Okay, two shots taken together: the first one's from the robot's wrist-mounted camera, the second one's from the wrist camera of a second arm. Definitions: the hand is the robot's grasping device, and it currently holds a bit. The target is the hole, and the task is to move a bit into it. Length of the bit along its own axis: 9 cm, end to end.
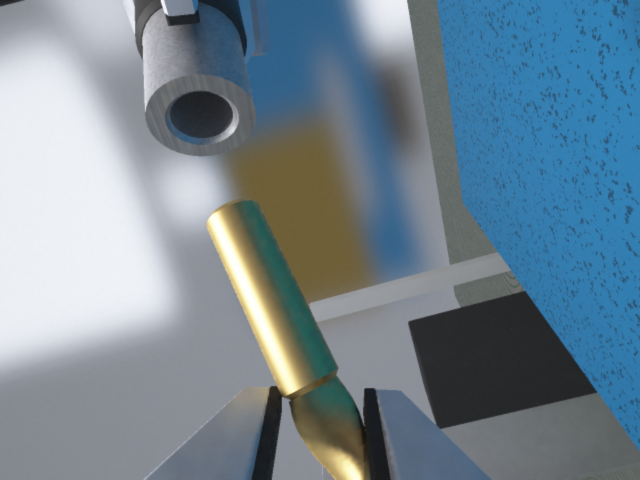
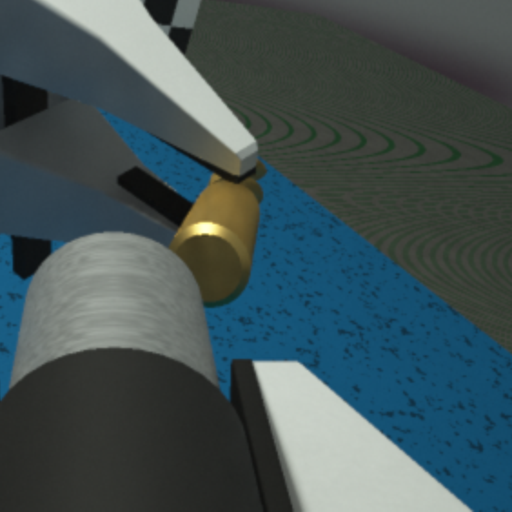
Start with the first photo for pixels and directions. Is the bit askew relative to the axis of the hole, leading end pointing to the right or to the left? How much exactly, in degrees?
Left, 15°
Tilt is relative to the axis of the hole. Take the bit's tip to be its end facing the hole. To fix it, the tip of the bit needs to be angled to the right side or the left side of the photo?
It needs to be angled to the right side.
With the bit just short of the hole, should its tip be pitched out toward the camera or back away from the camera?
Back away from the camera
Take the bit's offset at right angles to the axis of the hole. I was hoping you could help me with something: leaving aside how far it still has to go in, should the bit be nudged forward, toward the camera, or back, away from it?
forward
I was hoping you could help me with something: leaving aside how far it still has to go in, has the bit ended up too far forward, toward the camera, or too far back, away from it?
back
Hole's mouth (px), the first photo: (202, 119)
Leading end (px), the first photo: (231, 210)
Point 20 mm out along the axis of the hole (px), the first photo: (212, 197)
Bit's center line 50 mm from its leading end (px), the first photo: (335, 436)
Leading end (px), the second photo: (206, 267)
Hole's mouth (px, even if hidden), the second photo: (113, 312)
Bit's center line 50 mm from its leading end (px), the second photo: (231, 201)
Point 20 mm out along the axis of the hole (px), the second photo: (113, 235)
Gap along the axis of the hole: 14.4 mm
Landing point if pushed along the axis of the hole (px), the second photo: (220, 327)
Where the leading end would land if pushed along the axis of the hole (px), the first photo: (223, 160)
